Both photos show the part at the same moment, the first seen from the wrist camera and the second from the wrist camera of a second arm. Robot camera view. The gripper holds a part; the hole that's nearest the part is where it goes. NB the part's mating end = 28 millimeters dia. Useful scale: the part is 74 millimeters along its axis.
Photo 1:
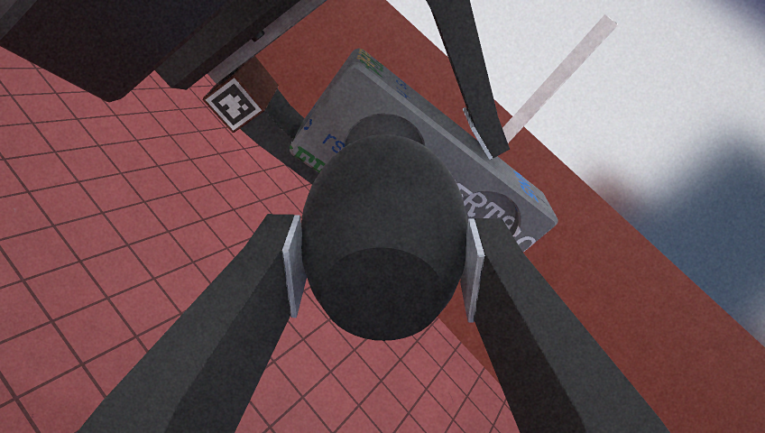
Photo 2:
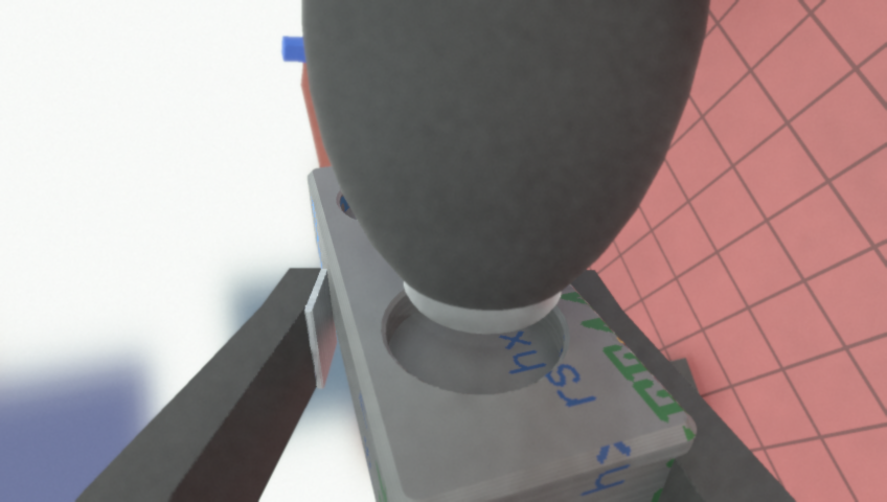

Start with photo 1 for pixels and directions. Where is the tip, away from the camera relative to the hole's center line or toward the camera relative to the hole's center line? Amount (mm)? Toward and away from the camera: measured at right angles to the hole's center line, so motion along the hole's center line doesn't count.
away, 3.7 mm

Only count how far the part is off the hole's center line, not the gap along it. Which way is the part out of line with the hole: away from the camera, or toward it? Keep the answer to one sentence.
It is out of line away from the camera.

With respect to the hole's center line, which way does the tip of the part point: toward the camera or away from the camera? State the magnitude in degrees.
away, 1°
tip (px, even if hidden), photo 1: (386,169)
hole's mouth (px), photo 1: (383,153)
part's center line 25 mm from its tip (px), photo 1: (385,201)
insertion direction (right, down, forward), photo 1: [0.03, -0.54, 0.84]
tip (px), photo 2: (481,283)
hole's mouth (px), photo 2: (474,323)
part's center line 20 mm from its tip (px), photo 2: (487,182)
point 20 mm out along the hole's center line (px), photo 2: (480,226)
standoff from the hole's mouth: 6.1 mm
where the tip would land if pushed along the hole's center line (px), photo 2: (479,310)
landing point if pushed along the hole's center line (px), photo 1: (386,162)
